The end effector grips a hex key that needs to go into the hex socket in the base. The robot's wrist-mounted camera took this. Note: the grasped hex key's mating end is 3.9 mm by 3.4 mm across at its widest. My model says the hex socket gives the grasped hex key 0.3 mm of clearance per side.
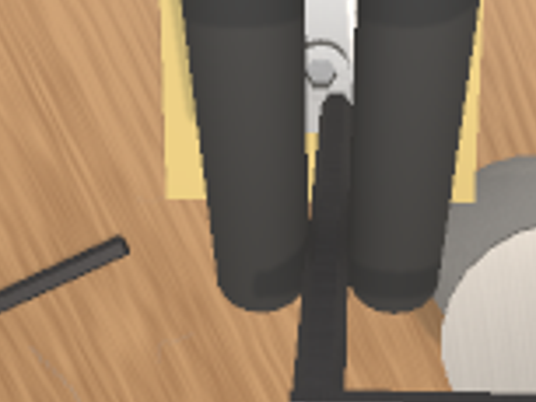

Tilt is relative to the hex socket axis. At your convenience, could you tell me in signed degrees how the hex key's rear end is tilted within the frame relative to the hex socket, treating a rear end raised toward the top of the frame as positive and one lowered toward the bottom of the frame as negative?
-4°
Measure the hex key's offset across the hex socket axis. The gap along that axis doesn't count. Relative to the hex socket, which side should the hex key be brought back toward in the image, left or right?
Left
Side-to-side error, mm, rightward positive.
2.1 mm
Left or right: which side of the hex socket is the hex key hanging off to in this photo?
right
